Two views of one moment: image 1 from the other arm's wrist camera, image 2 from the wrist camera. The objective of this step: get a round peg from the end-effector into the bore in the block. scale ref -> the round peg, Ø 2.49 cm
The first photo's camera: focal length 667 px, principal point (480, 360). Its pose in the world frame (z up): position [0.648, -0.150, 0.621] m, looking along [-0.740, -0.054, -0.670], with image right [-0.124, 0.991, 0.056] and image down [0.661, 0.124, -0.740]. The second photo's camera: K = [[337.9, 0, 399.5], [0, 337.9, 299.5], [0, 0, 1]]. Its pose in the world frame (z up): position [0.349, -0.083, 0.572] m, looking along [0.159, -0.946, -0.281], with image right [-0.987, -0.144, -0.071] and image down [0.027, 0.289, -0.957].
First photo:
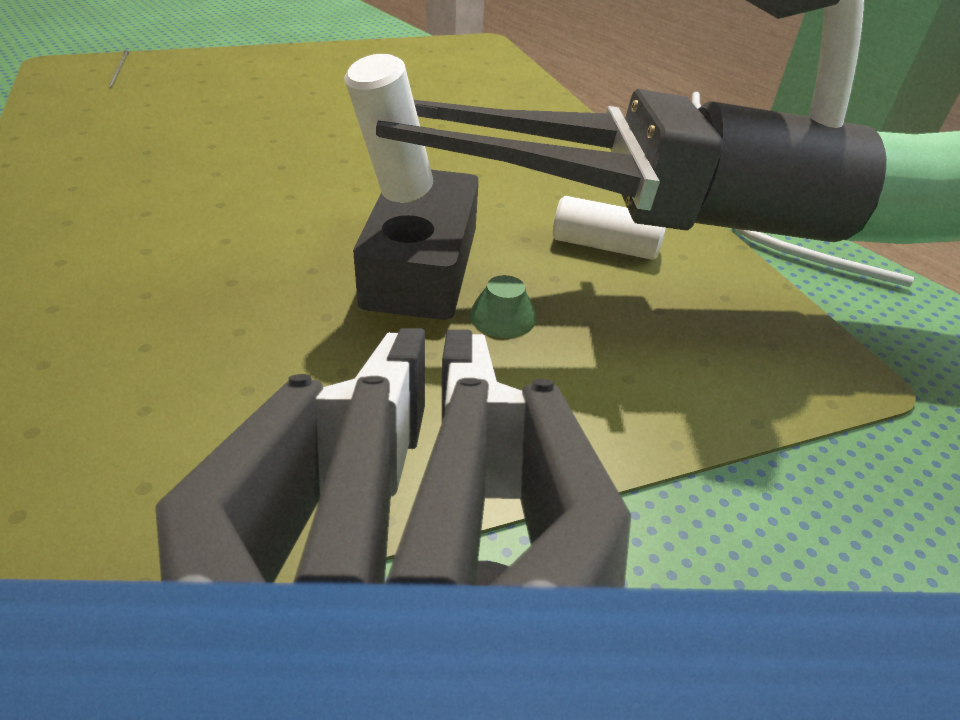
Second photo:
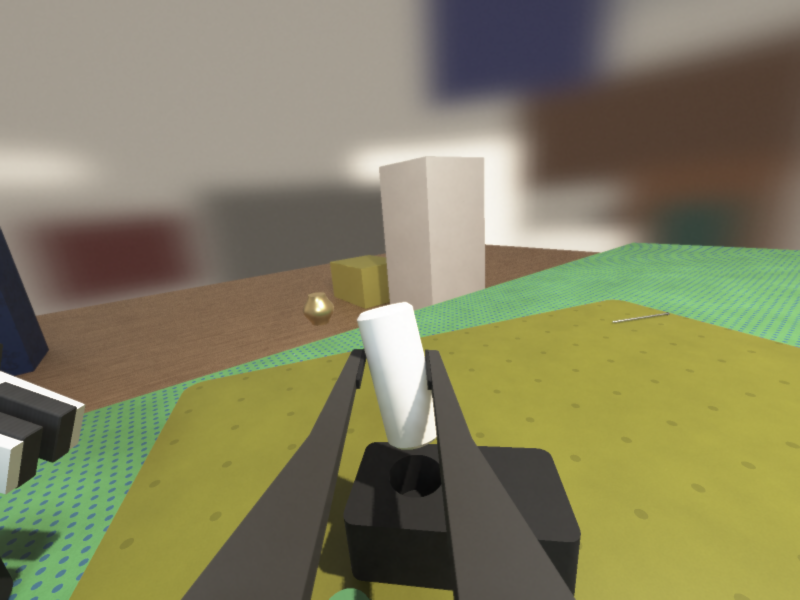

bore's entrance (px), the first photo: (408, 228)
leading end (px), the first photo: (408, 188)
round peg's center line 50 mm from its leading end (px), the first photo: (379, 89)
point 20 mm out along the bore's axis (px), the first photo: (407, 191)
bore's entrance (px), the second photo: (416, 474)
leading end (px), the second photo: (415, 436)
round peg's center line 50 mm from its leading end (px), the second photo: (388, 329)
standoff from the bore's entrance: 21 mm
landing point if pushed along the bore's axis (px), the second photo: (418, 475)
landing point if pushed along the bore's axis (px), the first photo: (408, 227)
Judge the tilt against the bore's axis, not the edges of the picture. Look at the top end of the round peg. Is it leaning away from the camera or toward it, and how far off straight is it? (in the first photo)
Toward the camera, 9 degrees
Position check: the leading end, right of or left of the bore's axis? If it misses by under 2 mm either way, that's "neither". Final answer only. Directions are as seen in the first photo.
neither
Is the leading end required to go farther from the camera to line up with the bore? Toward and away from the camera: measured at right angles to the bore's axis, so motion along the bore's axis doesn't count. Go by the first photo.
no
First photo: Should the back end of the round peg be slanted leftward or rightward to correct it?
It should be slanted rightward.
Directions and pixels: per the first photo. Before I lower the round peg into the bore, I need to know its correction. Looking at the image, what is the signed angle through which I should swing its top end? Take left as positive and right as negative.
-13°
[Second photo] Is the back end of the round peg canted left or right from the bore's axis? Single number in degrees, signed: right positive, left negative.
-10
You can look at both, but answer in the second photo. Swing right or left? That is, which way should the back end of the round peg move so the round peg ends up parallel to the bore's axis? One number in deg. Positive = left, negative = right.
-10
